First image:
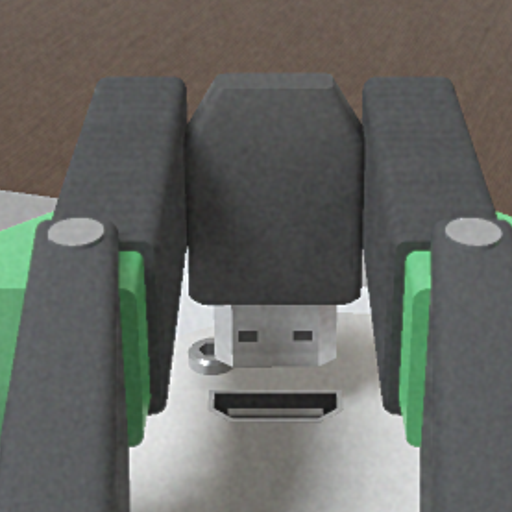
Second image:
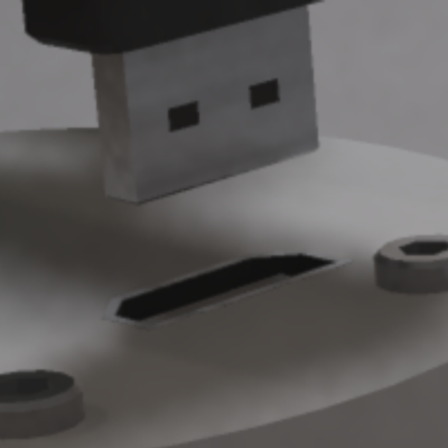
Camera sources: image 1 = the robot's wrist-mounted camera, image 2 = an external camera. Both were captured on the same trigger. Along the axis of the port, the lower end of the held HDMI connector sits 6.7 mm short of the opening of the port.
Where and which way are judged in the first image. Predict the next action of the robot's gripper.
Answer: It's lined up and straight, so push it straight in.
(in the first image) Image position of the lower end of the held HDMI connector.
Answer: (275, 357)
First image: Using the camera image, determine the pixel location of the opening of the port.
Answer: (275, 405)
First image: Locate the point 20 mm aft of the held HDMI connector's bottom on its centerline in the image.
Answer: (274, 201)
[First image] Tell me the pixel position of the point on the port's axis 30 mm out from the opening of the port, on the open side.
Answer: (275, 173)
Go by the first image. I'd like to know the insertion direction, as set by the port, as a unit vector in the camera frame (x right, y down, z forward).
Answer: [0.00, 0.93, 0.37]
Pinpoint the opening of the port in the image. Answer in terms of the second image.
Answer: (217, 286)
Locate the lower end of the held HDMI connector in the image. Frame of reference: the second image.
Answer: (203, 173)
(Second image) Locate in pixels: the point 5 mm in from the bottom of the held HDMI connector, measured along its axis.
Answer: (196, 87)
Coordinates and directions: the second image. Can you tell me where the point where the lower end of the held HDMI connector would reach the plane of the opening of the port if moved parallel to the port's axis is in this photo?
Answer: (214, 285)
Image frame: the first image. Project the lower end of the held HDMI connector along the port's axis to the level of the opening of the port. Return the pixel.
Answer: (275, 406)
